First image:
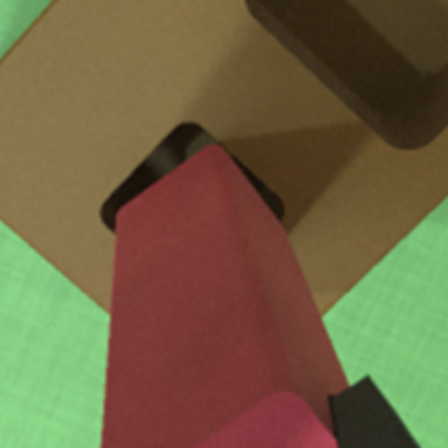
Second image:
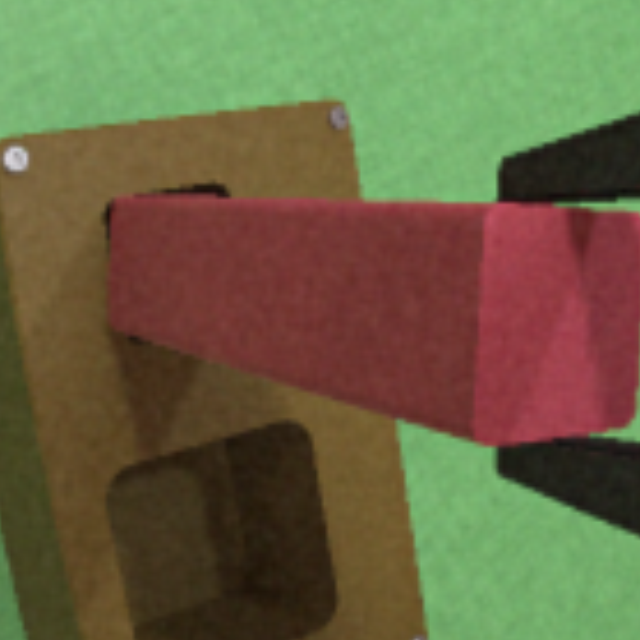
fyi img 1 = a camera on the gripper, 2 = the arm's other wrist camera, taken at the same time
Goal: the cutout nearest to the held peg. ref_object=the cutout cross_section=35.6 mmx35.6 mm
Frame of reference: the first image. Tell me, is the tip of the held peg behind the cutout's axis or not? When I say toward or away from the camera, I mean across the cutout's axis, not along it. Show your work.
The first image: leading end at (202, 226), cutout at (191, 211)
The second image: leading end at (171, 264), cutout at (178, 261)
Let g be the gap along the axis, d the offset away from the first image's camera, and s the offset to the right in the first image
s ≈ 3.2 mm
In the first image it looks 3.1 mm out along the axis: 0.3 g + 0.95 d - 0.02 s = 3.1
In the second image it looks -1.6 mm out along the axis: 0.47 g - 0.57 d - 0.68 s = -1.6
Solving: g = 3.8 mm, d = 2.1 mm
Final answer: yes

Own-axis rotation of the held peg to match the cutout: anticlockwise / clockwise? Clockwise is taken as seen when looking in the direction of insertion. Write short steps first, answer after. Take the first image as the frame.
Across its leading end, its midline runs from (150, 264) to (254, 189)
Matched to the cutout, that would run from (158, 272) to (246, 180)
So it's rolled about 11° clockwise
Final answer: anticlockwise

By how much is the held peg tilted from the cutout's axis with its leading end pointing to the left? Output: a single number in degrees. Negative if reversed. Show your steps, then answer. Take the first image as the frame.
Leading end at (202, 226)
50 mm back along its center line: (216, 302)
If it were straight, that would be at (189, 303)
The difference has a component of 25.8 px to the right
At about 4.97 px/mm, that's 25.8 / 4.97 = 5.2 mm
Its tail end leans asin(5.2 / 50) = 6° that way, so its leading end points to the left
Final answer: 6

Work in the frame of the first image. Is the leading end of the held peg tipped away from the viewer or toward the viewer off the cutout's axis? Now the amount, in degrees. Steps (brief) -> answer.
Leading end at (202, 226)
50 mm back along its center line: (216, 302)
If it were straight, that would be at (189, 303)
The difference has a component of 4.7 px toward the viewer
At about 4.65 px/mm, that's 4.7 / 4.65 = 1.0 mm
Its tail end leans asin(1.0 / 50) = 1° that way, so its leading end points away from the viewer
Final answer: 1° away
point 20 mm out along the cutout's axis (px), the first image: (186, 237)
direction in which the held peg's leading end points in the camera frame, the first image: [-0.07, -0.24, 0.97]
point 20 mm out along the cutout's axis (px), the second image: (218, 259)
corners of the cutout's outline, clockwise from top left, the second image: (100, 199), (228, 179), (250, 318), (125, 348)
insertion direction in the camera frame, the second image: [-0.57, 0.07, 0.82]
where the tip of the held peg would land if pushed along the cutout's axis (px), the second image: (164, 264)
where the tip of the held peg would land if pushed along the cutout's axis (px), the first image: (203, 222)

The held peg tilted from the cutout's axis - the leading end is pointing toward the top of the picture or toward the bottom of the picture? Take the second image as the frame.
up

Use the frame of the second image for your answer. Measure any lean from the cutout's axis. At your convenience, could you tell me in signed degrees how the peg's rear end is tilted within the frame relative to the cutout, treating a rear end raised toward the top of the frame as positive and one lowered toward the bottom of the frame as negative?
-5°
